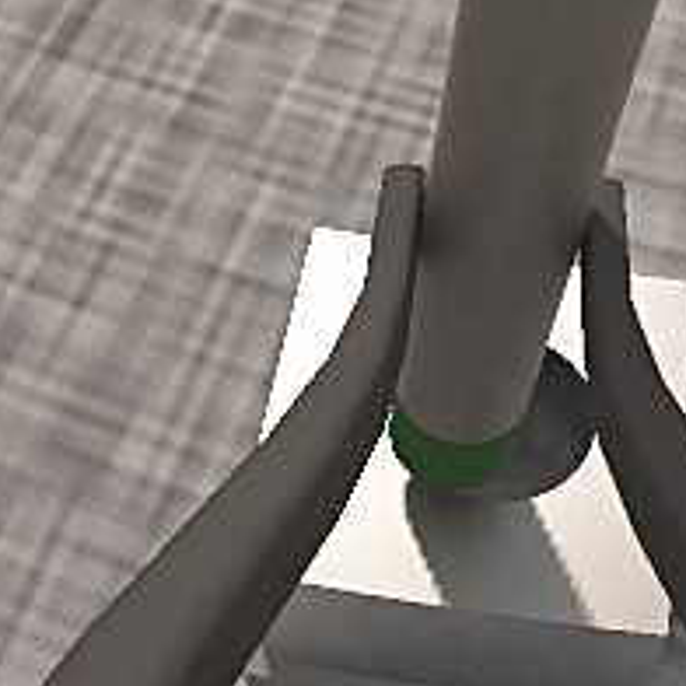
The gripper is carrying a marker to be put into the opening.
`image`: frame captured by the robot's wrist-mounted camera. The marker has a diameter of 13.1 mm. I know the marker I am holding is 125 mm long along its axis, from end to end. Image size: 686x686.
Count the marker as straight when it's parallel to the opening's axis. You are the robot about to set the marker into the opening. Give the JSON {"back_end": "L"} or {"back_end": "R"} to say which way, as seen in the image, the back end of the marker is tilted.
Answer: {"back_end": "R"}
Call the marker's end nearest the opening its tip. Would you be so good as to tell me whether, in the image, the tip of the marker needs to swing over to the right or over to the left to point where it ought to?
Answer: It needs to swing 6° over to the right.
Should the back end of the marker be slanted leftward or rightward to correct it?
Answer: It should be slanted leftward.
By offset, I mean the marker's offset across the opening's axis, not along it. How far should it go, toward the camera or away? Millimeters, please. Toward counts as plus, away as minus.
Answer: -5 mm
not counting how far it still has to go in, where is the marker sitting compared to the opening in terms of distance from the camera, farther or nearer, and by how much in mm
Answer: nearer, 5 mm
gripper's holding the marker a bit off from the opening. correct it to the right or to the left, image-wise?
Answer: to the right
